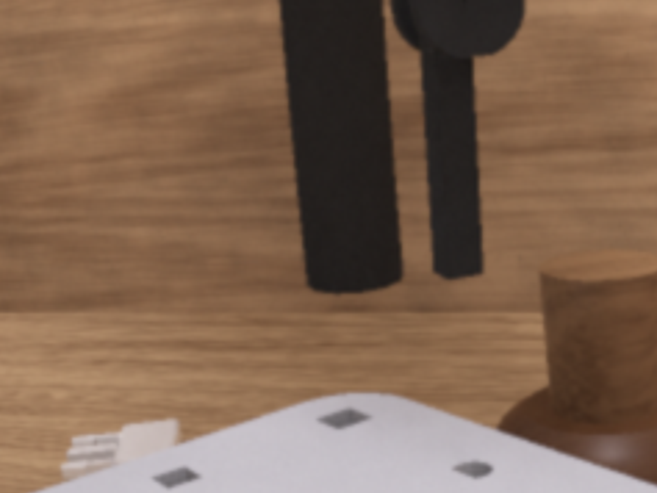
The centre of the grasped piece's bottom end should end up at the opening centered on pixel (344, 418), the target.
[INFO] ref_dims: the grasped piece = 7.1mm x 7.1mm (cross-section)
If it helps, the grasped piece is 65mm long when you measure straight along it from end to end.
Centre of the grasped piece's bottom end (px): (458, 272)
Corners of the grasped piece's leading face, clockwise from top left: (432, 271), (467, 265), (485, 274), (448, 280)
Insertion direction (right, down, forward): [0.07, 0.95, 0.29]
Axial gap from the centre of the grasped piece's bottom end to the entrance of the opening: 20.9 mm
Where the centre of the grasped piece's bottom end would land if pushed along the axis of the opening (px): (466, 383)
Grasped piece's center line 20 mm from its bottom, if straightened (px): (450, 161)
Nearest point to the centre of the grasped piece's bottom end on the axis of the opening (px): (331, 302)
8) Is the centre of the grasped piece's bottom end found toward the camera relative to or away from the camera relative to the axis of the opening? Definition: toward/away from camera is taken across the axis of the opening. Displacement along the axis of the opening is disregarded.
Away
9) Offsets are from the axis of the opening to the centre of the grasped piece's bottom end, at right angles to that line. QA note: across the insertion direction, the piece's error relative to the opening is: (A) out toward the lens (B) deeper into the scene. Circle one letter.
B
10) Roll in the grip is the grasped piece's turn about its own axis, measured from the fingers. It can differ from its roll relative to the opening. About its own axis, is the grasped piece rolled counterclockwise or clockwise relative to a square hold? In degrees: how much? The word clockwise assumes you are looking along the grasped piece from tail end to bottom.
Unclear from this view: somewhere between 12.0° clockwise and 21.0° counterclockwise. A closer look or another angle would help.
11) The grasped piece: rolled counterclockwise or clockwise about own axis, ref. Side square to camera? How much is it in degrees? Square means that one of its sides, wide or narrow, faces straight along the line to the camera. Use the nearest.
Can't tell exactly from this view: probably between 7.0° counterclockwise and 39.0° counterclockwise. A closer look or another angle would help.
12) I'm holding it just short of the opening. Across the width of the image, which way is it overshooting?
To the right.
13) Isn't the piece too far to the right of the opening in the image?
Yes
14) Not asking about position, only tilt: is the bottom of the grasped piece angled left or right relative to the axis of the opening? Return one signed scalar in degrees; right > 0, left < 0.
-1.0
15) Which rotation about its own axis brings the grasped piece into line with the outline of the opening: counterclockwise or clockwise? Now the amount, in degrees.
Unclear from this view: probably between 6.0° counterclockwise and 39.0° counterclockwise. A closer look or another angle would help.
